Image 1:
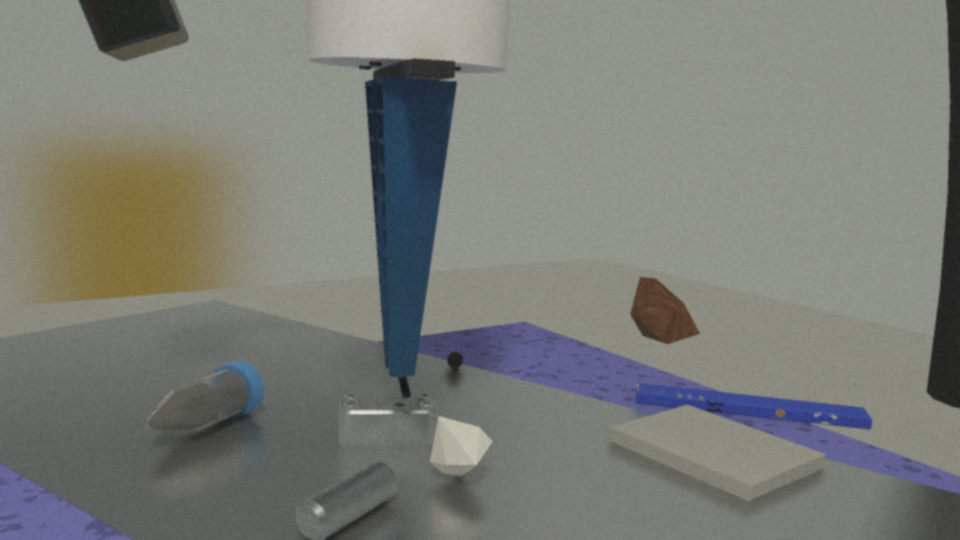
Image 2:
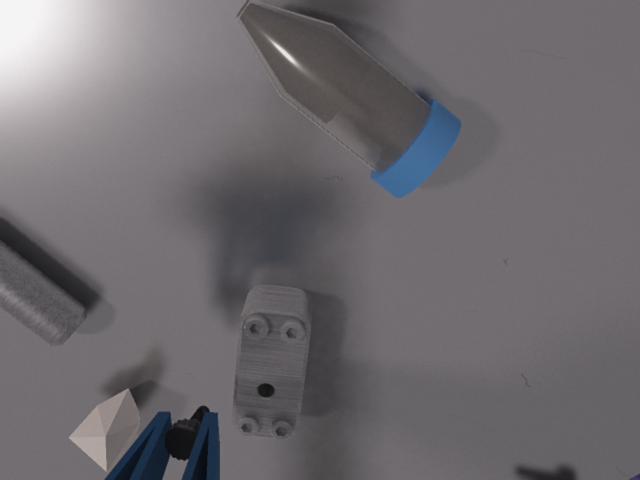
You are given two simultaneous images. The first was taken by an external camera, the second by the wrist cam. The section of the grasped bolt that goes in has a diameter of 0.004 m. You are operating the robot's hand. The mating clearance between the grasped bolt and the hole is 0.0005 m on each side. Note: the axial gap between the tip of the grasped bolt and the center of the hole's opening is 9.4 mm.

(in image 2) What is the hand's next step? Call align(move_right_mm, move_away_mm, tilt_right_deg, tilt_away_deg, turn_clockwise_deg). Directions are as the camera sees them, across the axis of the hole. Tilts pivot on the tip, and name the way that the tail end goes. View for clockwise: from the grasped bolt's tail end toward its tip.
align(16.2, -4.7, 7, 13, 0)
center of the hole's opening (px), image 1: (399, 404)
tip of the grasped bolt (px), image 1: (406, 396)
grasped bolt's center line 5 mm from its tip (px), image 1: (404, 386)
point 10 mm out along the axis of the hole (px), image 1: (399, 383)
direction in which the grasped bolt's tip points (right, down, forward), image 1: [0.18, 0.94, 0.30]
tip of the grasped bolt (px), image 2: (203, 411)
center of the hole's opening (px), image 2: (265, 391)
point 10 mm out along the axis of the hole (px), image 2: (262, 412)
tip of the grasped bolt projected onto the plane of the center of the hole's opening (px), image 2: (209, 392)
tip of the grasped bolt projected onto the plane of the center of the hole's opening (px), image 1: (406, 416)
